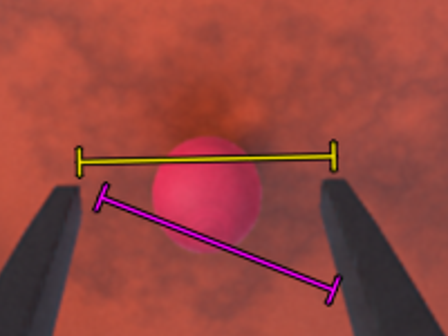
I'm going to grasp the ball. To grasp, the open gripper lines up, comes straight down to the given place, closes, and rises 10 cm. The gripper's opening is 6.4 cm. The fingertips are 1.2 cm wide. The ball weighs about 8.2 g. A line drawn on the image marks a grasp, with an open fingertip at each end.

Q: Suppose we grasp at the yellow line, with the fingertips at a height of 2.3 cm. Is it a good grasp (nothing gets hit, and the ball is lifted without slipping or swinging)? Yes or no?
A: No
